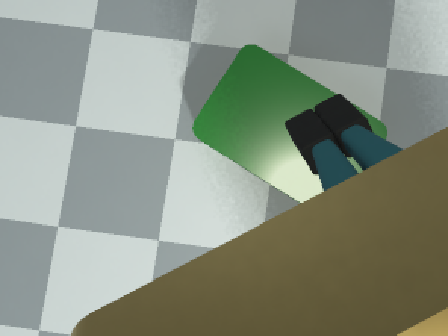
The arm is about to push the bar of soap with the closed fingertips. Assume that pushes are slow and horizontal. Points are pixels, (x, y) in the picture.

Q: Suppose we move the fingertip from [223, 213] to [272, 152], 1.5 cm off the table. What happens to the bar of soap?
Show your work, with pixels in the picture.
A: In the picture, it goes mostly up.
The center of mass is at [290, 132].
The push's line passes through the center of mass.
Pushing up, through the center of mass, slides it with almost no turn.
Answer: It slides along with almost no turn.
